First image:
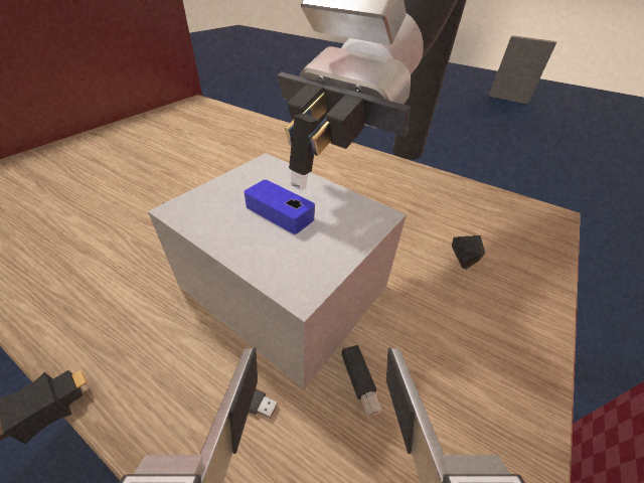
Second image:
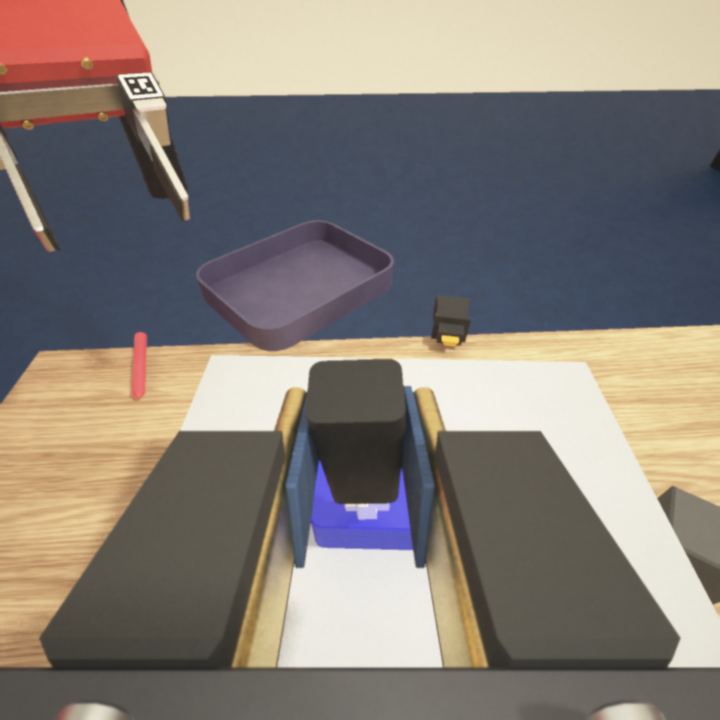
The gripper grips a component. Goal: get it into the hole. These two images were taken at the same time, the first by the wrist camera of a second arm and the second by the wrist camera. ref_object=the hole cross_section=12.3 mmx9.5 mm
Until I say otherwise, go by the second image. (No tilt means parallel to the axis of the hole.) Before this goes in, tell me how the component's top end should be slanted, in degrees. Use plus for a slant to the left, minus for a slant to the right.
-3°
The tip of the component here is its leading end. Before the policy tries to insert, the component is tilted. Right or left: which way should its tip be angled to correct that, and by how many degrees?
Left, 3 degrees
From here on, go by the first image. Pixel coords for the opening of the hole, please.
(293, 204)
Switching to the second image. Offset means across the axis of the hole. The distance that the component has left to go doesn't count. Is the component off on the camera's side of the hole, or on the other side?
the camera's side
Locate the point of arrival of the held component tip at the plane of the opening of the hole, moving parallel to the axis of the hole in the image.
(366, 515)
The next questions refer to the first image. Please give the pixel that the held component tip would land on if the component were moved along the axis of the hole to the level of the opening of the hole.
(298, 198)
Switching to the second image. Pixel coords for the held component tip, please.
(367, 498)
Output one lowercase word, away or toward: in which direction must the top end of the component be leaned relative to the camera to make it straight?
away
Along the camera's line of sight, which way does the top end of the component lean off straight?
Toward the camera
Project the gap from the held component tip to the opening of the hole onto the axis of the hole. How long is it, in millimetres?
11.0 mm
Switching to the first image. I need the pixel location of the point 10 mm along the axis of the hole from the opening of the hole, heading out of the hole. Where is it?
(293, 194)
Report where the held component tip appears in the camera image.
(298, 186)
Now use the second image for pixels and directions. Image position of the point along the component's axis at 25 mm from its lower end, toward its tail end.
(363, 463)
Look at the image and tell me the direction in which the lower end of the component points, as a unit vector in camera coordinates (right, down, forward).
[0.05, 0.60, 0.80]
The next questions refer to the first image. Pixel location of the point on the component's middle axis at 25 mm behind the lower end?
(301, 158)
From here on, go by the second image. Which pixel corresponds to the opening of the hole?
(357, 486)
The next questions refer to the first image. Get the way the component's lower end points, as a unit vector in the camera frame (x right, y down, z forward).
[-0.16, 0.78, 0.61]
